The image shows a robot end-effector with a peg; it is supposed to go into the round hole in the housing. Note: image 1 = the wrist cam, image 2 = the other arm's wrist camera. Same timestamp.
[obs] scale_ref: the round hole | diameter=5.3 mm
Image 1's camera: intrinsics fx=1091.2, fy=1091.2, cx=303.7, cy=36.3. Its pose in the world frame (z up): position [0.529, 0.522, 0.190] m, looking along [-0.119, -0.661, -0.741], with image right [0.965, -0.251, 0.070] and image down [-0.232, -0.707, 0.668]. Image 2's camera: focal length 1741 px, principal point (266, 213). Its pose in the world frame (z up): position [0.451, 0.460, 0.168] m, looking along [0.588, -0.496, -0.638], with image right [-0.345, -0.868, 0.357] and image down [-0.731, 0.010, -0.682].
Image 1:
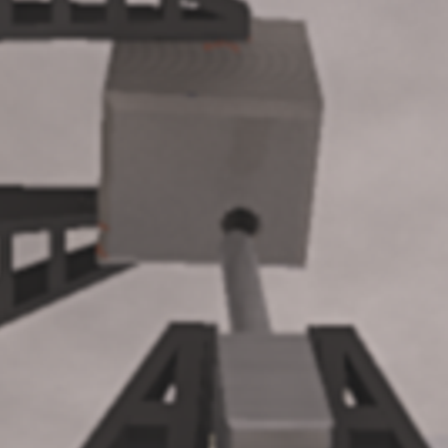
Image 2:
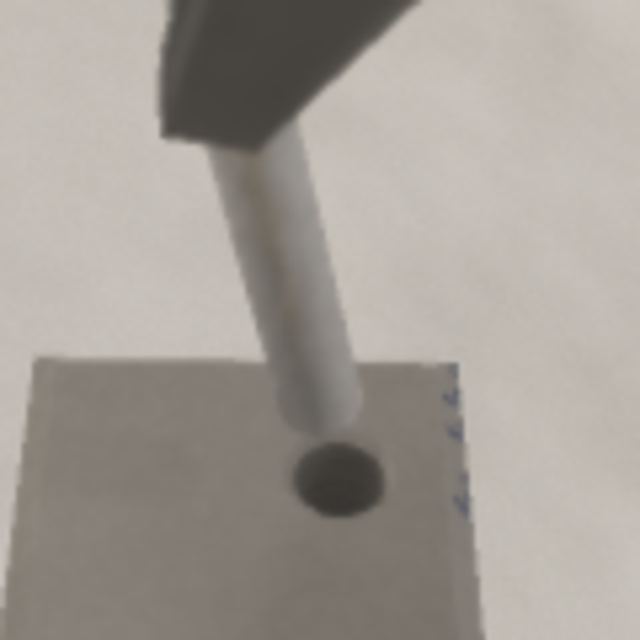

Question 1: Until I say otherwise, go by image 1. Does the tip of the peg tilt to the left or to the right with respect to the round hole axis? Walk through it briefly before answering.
Tip at (235, 246)
30 mm back along its center line: (255, 352)
If it were straight, that would be at (243, 405)
The difference has a component of 14.6 px to the right
At about 9.66 px/mm, that's 14.6 / 9.66 = 1.5 mm
Its rear end leans asin(1.5 / 30) = 3° that way, so its tip points to the left
Answer: Left
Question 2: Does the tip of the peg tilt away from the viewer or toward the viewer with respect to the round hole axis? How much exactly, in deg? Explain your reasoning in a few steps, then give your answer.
If it were straight, the peg would be seen about 33° from end-on
It's seen about 21° from end-on
Its rear end leans 33 - 21 = 12° toward the viewer, so its tip points away from the viewer
Answer: Away, 12°
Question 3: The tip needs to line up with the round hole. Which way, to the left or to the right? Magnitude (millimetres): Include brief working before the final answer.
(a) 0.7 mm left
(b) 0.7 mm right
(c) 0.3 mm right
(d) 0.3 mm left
Tip at (235, 246), round hole at (240, 226)
Gap along the axis ≈ 7.0 mm
Pushed straight in, it lands at (234, 217)
Its miss has a component of 5.3 px to the left
Scale that way ≈ 7.37 px/mm
Offset = 5.3 / 7.37 = 0.7 mm
Answer: b
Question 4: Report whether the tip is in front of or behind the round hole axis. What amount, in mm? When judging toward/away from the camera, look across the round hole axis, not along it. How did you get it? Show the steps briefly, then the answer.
Image 1: tip at (235, 246), round hole at (240, 226)
Image 2: tip at (322, 406), round hole at (339, 473)
Let g be the gap along the axis, d the offset away from image 1's camera, and s the offset to the right in image 1
s ≈ -0.7 mm
In image 1 it looks 2.5 mm out along the axis: 0.53 g + 0.85 d = 2.5
In image 2 it looks -1.2 mm across the axis (right is positive): 0.98 d - 0.2 s = -1.2
Solving: g = 6.9 mm, d = -1.4 mm
Answer: In front, 1.4 mm
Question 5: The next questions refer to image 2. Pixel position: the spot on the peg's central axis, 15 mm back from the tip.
(269, 203)
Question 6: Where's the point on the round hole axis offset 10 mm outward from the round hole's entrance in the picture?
(348, 357)
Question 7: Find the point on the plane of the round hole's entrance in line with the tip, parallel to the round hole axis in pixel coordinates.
(316, 486)
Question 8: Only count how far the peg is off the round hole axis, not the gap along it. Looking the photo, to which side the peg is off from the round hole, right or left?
Left
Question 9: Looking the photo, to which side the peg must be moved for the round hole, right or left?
Right
